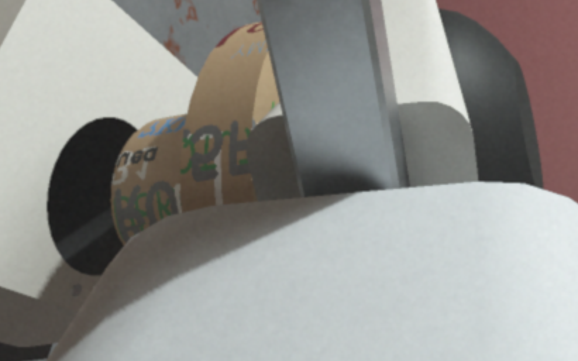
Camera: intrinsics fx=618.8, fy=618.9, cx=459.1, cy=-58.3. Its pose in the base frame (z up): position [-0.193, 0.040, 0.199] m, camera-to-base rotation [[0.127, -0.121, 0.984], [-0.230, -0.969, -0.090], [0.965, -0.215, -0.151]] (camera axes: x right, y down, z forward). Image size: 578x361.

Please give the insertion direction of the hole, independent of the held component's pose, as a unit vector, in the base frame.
[0.00, 0.00, -1.00]
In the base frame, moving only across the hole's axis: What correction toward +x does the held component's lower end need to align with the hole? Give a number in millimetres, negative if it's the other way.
-2.6
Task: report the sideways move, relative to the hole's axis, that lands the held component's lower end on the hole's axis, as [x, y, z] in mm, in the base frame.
[-2.6, 2.1, 0.0]
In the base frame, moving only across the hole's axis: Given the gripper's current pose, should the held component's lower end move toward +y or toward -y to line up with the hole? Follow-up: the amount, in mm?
2.1 mm +y
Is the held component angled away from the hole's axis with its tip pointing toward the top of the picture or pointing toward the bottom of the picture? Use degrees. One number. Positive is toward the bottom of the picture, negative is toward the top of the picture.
-1
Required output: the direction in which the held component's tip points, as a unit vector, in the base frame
[0.00, 0.01, -1.00]
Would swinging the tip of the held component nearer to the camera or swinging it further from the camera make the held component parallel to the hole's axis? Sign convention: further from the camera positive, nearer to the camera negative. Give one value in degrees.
0
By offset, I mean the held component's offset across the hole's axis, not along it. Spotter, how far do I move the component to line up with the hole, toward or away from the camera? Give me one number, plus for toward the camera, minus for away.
+3.2 mm
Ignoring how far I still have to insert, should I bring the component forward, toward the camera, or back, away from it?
I should bring it forward.
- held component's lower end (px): (157, 188)
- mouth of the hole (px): (108, 192)
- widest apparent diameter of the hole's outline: 160 px
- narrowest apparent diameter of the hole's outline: 109 px
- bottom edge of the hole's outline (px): (108, 273)
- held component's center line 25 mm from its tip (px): (273, 170)
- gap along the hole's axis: 8.6 mm
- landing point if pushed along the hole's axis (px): (120, 195)
